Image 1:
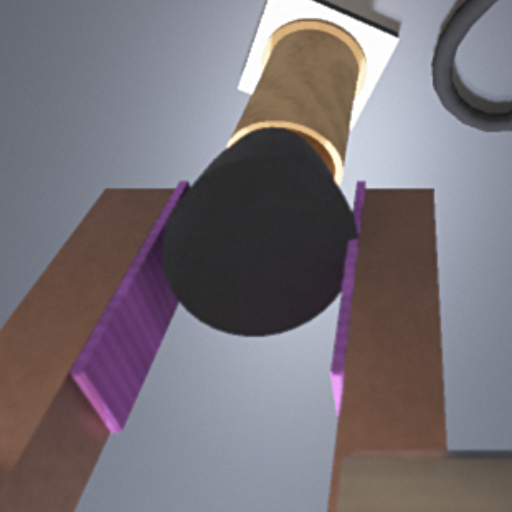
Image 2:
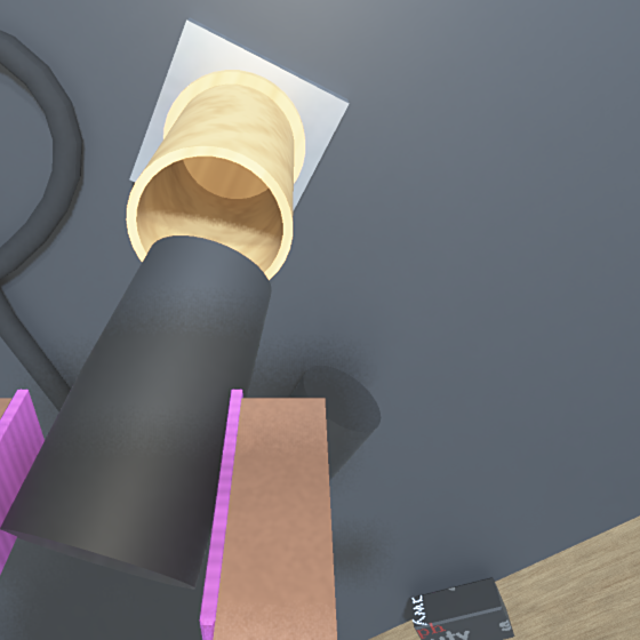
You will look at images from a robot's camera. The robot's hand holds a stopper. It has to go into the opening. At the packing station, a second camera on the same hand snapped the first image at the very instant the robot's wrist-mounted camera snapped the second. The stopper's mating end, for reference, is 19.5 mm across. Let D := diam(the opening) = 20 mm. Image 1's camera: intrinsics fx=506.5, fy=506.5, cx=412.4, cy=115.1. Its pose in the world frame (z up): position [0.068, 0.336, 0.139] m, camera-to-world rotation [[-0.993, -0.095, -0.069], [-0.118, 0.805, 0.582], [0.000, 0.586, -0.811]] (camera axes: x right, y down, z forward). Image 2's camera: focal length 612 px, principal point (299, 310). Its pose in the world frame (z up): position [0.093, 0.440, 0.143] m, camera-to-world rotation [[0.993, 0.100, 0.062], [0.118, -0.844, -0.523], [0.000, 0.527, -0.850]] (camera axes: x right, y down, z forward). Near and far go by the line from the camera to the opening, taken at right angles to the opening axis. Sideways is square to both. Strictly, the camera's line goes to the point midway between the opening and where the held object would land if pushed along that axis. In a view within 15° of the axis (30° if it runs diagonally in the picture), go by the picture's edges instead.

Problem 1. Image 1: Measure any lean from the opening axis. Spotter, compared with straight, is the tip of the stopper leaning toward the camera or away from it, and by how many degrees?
Away from the camera, 32°

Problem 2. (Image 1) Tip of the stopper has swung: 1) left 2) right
1

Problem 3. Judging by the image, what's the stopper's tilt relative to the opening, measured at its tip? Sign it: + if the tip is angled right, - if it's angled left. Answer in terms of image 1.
-3°

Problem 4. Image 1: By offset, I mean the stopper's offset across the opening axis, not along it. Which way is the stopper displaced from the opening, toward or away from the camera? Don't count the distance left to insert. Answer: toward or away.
toward

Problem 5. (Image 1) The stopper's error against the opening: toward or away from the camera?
Toward

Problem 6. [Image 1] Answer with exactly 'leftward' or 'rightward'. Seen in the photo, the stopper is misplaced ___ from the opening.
leftward

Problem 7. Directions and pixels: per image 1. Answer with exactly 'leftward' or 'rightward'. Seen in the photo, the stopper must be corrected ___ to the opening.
rightward
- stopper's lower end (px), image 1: (271, 173)
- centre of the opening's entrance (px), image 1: (284, 167)
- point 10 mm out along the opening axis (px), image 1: (272, 205)
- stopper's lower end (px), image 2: (210, 275)
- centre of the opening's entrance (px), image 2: (210, 227)
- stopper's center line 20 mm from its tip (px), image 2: (155, 416)
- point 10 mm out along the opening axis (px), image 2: (199, 261)
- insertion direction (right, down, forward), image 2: [0.00, -0.53, 0.85]
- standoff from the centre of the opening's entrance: 6 mm
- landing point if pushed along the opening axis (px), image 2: (215, 255)
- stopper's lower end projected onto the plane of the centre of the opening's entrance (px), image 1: (278, 151)
